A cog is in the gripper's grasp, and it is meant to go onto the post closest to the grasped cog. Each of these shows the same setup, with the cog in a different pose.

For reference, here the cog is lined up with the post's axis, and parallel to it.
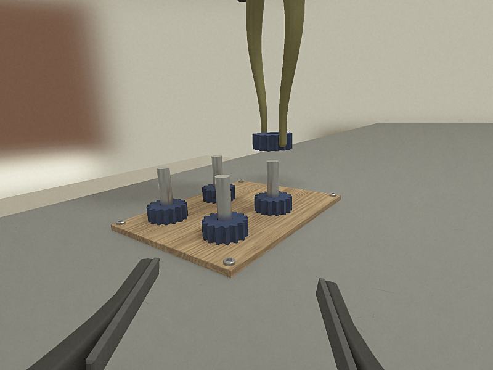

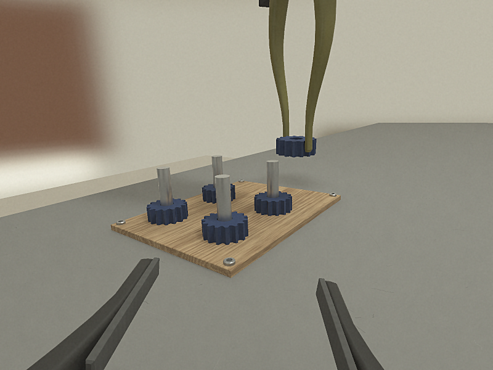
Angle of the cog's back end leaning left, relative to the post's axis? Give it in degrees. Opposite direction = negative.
-1
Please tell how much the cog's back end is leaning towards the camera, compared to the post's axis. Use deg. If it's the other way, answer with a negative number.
2
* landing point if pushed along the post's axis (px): (295, 160)

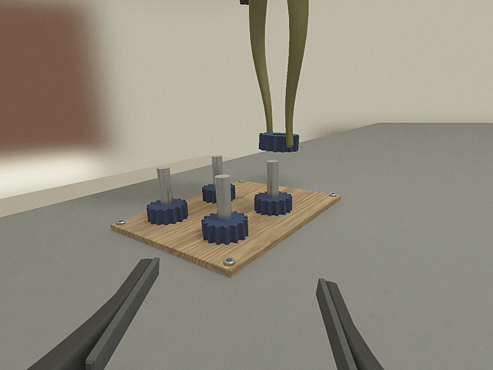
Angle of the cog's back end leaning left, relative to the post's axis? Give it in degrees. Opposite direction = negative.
-4
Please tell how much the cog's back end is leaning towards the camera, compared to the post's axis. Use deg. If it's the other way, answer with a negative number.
0
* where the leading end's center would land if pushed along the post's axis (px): (278, 160)

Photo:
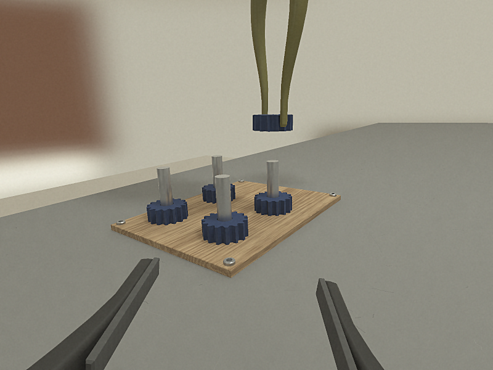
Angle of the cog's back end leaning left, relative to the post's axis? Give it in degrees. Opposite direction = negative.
-1
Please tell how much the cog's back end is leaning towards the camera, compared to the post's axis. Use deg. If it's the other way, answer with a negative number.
0
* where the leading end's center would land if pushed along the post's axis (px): (273, 160)

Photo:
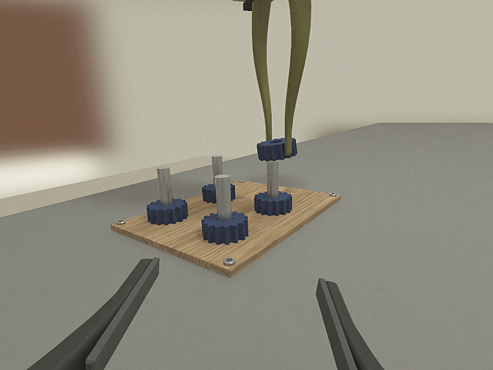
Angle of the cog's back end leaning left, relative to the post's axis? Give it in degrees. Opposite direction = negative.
7
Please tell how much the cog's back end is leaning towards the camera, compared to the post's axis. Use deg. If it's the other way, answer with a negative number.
3
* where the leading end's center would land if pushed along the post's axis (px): (277, 160)

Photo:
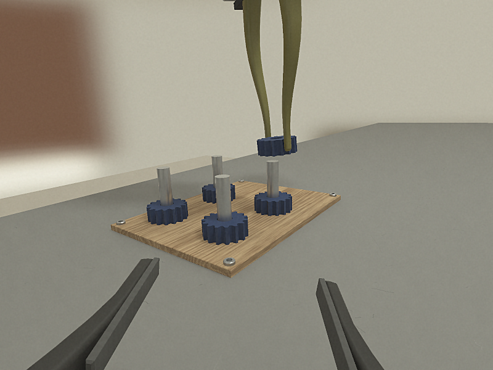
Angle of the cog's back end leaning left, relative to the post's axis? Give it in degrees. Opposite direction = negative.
4
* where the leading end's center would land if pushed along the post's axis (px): (277, 160)

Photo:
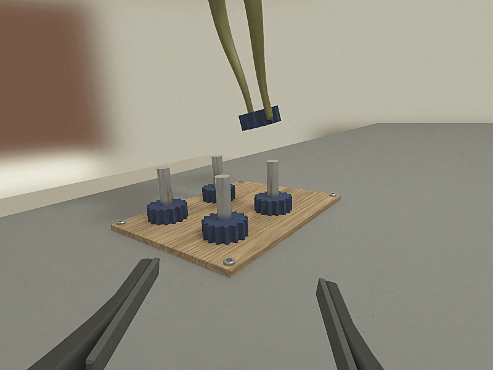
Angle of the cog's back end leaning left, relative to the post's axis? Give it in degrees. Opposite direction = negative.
13
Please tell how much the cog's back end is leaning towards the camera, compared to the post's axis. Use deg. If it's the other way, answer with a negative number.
-1
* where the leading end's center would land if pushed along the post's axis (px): (262, 161)

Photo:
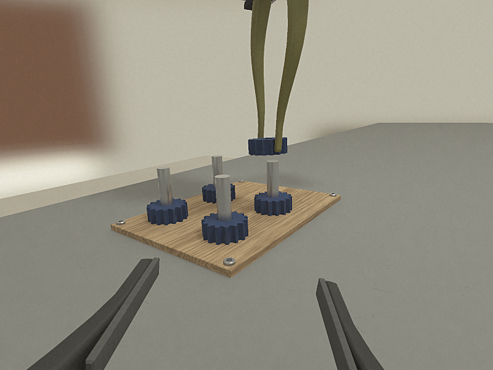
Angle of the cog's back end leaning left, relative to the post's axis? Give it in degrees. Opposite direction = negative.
1
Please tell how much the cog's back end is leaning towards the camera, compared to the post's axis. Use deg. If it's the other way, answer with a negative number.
-2
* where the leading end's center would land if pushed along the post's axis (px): (268, 160)
